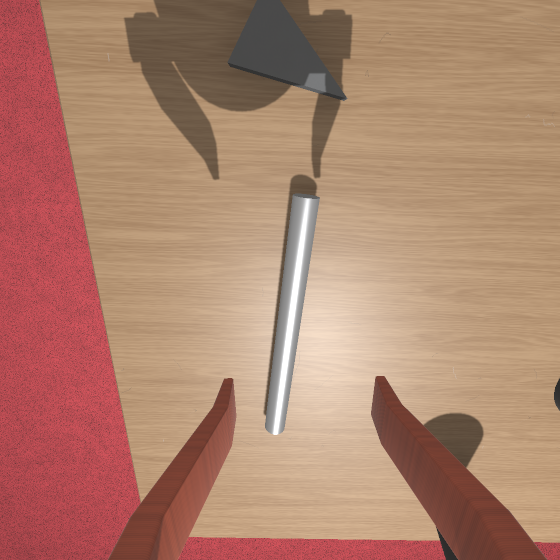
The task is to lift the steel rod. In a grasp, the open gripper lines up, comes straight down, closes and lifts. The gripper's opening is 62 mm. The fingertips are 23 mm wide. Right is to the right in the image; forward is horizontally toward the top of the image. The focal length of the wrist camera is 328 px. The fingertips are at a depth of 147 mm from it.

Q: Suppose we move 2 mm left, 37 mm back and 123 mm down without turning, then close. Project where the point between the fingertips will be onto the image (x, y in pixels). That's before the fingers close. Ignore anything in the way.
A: [289, 325]

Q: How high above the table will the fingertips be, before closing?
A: 6 mm

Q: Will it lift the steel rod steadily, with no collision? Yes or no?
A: Yes

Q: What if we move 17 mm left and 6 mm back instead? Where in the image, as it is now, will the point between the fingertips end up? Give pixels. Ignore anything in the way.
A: [266, 408]

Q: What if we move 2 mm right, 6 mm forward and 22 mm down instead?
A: [304, 356]
